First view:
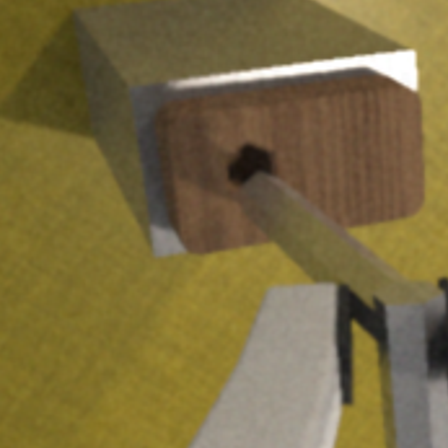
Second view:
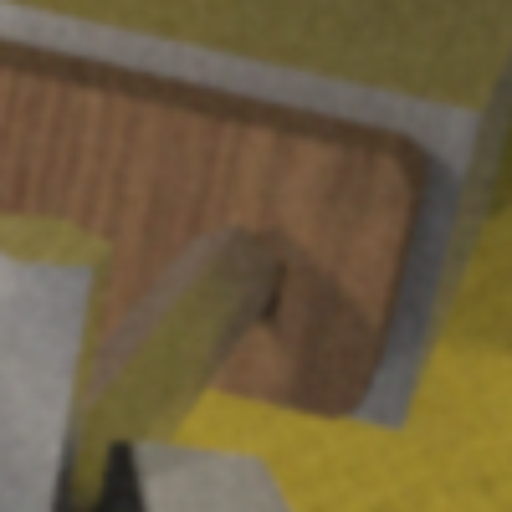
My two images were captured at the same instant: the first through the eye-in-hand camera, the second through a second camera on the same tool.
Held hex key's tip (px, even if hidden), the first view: (261, 195)
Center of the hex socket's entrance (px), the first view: (250, 169)
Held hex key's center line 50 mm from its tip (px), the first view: (357, 279)
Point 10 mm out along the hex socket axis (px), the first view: (264, 185)
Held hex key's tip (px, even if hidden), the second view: (231, 268)
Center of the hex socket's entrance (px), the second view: (239, 282)
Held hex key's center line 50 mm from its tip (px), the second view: (73, 471)
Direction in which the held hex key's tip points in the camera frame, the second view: [0.28, -0.38, 0.88]
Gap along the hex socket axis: 6.3 mm
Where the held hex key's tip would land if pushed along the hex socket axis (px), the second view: (244, 251)
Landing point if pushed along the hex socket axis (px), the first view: (252, 185)
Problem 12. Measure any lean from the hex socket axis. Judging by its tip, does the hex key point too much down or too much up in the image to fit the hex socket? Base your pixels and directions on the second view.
up
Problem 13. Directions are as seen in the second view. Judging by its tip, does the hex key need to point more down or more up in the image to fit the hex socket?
down
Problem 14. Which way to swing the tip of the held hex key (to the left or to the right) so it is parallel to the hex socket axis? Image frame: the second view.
Left
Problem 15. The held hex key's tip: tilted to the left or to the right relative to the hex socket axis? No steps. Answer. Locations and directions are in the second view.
Right
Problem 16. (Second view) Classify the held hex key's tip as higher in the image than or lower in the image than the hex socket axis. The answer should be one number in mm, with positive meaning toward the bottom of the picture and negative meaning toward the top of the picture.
-3.1
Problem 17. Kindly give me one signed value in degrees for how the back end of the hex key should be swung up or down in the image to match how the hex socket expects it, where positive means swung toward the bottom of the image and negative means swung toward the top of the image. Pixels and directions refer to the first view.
+3°
